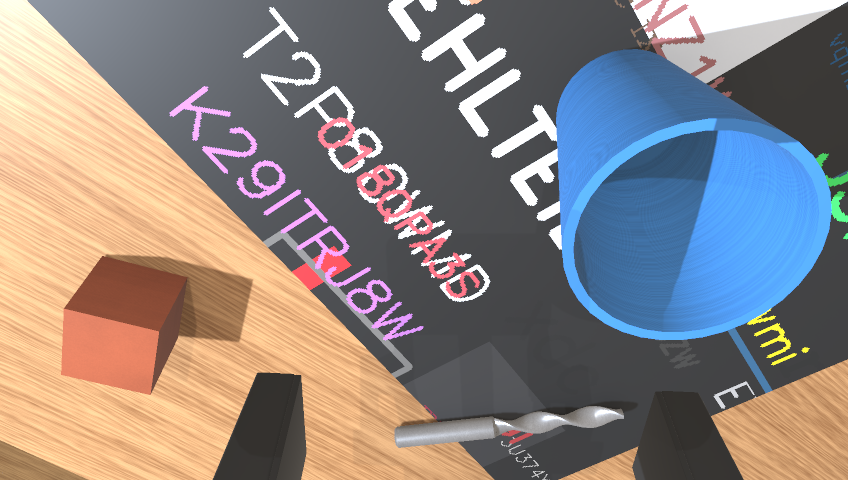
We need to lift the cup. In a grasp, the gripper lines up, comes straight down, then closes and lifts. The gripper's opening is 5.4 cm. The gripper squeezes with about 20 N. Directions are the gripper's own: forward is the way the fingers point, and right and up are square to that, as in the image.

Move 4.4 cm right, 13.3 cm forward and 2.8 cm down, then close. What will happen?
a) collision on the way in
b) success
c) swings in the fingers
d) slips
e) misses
b
